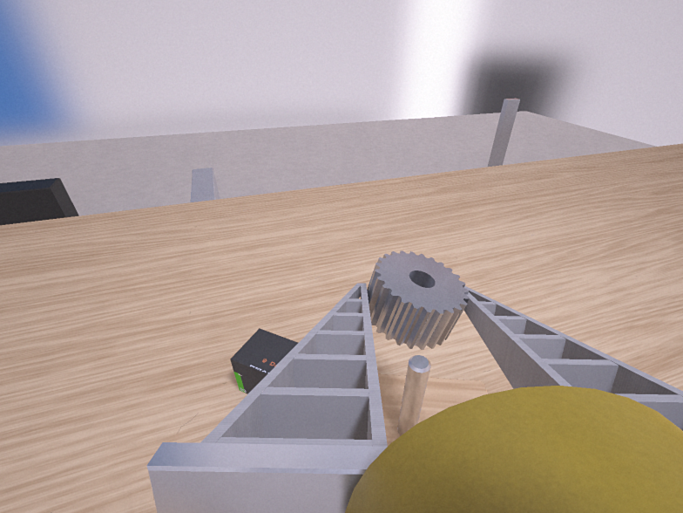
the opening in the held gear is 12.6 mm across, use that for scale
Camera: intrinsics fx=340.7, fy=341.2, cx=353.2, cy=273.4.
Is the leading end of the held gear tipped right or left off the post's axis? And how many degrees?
left, 12.3 degrees

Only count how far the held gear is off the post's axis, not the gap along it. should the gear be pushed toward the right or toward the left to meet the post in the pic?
toward the right

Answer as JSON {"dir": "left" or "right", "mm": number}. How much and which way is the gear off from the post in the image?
{"dir": "left", "mm": 11}
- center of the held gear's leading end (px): [406, 314]
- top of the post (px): [420, 361]
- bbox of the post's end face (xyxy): [411, 355, 428, 368]
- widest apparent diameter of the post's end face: 18 px
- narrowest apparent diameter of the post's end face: 13 px
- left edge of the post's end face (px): [411, 360]
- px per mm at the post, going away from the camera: 1.4
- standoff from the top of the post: 32 mm
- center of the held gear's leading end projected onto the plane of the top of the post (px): [400, 357]
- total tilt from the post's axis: 12.6 degrees
